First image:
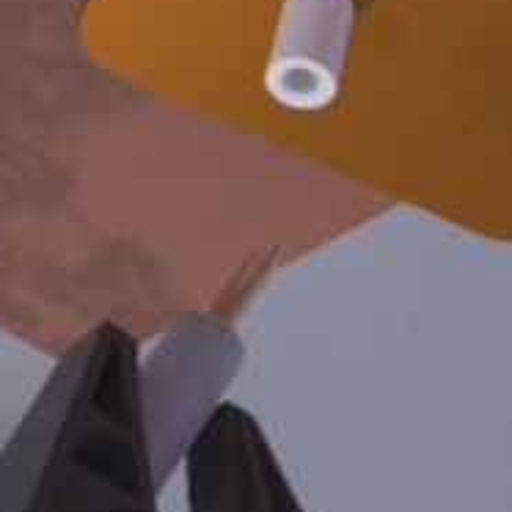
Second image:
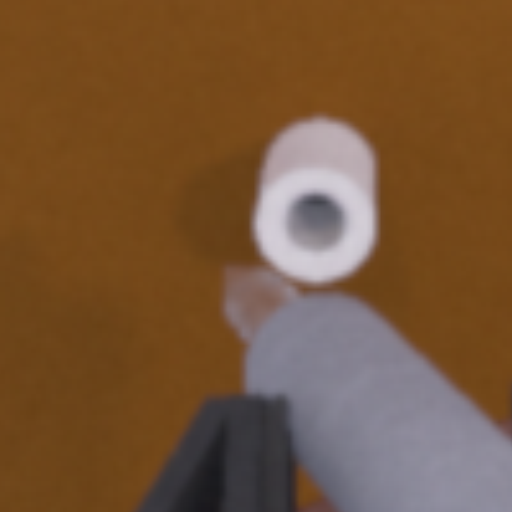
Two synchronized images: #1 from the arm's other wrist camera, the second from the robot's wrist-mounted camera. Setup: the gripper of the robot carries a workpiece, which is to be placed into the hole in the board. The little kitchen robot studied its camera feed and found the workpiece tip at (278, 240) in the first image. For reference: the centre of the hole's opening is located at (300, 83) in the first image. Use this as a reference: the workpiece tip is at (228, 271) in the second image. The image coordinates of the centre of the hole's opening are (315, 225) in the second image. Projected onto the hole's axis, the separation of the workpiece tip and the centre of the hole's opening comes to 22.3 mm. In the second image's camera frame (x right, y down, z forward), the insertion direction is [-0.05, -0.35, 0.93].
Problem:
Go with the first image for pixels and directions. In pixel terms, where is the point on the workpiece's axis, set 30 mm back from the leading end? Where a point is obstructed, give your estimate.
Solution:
(179, 384)

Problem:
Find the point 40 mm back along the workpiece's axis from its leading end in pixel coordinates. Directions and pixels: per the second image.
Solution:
(409, 462)

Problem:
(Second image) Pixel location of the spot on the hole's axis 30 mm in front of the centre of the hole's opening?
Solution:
(304, 350)

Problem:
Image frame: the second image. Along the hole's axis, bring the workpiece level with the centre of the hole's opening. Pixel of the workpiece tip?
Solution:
(244, 185)

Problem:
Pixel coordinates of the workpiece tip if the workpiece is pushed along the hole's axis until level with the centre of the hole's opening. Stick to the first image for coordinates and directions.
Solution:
(307, 116)

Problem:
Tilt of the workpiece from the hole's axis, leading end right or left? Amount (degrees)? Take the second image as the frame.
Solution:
left, 19°

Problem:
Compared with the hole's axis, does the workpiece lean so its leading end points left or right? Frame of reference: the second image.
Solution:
left

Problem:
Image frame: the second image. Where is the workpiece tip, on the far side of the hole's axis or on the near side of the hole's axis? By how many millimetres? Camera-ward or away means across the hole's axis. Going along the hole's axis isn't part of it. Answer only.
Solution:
near side, 3 mm

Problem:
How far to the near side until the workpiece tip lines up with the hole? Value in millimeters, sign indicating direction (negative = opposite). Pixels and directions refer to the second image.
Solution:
-3

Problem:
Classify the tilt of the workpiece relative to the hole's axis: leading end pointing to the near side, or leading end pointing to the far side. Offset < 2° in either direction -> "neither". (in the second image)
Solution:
far side

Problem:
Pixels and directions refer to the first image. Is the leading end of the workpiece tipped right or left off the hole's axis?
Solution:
right

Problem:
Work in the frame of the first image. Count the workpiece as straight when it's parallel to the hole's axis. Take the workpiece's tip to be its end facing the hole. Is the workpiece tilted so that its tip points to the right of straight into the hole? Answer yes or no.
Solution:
yes
